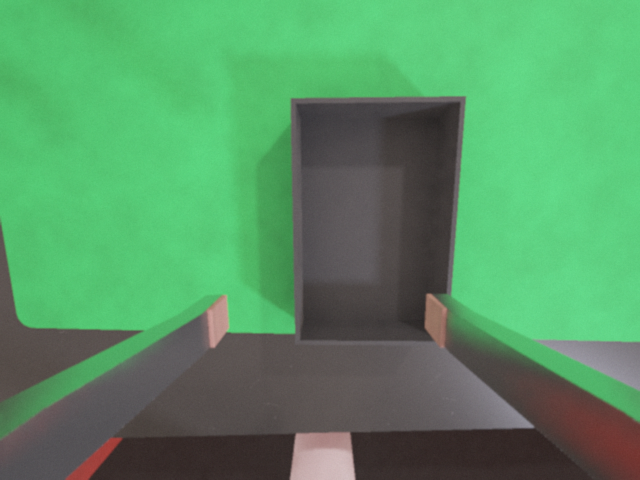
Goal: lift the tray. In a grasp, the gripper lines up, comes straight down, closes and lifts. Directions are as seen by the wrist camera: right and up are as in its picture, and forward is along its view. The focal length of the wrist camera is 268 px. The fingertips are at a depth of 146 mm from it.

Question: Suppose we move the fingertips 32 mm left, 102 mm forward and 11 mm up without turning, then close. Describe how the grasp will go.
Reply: It's held firmly, and lifts cleanly.

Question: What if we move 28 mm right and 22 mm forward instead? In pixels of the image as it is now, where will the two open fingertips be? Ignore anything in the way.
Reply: (283, 302) and (456, 301)

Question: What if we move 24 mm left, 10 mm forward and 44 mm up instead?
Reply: (194, 231) and (377, 229)

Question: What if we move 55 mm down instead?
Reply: (228, 412) and (425, 413)

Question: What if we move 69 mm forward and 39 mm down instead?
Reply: (257, 336) and (391, 336)

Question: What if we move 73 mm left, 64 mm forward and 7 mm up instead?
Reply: (163, 280) and (299, 280)

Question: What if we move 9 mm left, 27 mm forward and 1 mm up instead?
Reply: (228, 299) and (394, 298)

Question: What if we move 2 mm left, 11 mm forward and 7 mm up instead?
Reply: (230, 294) and (414, 294)

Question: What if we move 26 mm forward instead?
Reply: (241, 300) and (409, 300)
